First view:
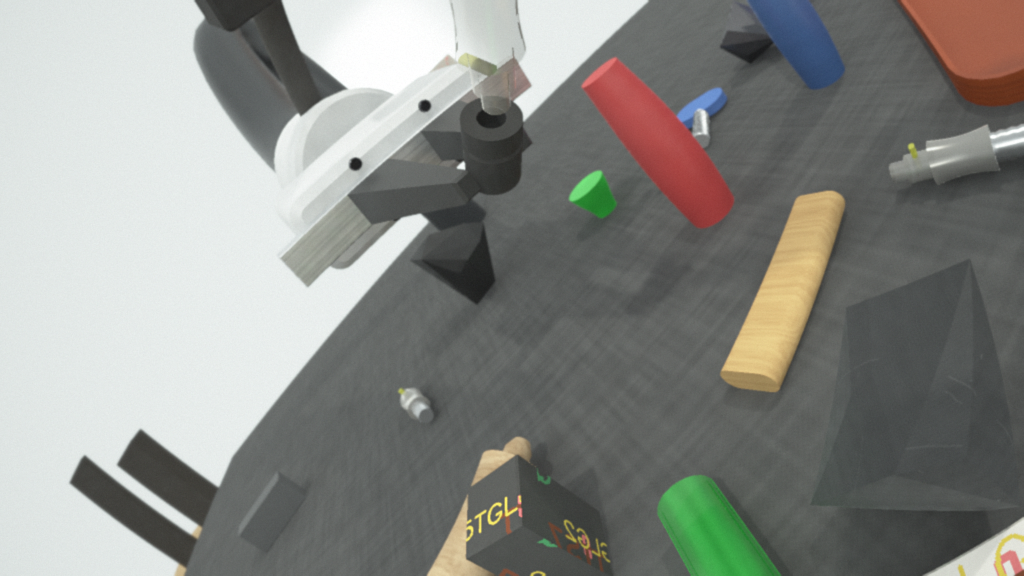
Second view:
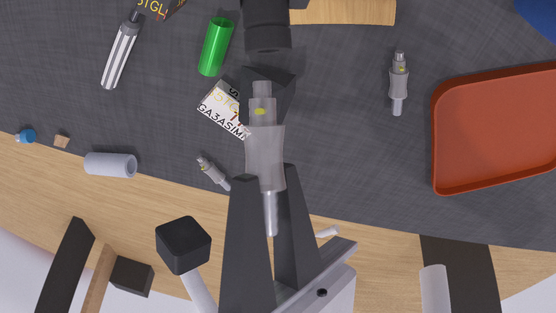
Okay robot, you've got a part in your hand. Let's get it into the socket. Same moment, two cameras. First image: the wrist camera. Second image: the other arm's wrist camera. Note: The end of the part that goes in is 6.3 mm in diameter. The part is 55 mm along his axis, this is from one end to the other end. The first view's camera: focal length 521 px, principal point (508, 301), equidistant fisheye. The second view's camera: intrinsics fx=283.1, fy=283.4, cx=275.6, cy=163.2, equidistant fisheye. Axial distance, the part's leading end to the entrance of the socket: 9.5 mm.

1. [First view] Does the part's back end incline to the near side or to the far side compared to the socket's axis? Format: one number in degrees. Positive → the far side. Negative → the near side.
0
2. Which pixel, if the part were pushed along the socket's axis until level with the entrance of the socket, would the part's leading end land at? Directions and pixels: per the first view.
(497, 133)
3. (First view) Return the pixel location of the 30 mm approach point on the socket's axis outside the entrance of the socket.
(488, 17)
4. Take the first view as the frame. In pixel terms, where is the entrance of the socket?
(491, 117)
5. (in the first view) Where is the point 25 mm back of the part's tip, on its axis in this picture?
(485, 14)
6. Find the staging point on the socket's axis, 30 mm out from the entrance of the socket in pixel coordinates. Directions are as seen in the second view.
(274, 141)
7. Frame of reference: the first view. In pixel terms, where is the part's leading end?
(496, 105)
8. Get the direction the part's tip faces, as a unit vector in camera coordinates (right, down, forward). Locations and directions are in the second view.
[-0.02, -0.98, -0.19]
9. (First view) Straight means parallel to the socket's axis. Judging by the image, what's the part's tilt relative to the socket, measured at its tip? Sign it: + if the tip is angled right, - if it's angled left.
4°
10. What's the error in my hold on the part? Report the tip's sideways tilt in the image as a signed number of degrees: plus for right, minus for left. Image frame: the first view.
4°
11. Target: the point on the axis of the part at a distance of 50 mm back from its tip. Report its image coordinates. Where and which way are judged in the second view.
(266, 219)
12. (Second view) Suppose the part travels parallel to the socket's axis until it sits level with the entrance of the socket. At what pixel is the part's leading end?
(260, 54)
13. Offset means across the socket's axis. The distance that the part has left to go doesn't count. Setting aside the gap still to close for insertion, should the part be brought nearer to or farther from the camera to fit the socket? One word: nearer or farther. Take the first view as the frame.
farther
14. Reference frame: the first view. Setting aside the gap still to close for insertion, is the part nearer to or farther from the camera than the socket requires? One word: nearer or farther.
nearer
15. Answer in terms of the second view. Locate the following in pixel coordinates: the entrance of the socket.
(268, 51)
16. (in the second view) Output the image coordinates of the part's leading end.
(261, 81)
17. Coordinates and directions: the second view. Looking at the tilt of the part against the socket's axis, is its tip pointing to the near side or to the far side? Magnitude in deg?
far side, 3 deg
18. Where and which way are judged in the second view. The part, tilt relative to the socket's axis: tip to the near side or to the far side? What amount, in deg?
far side, 3 deg
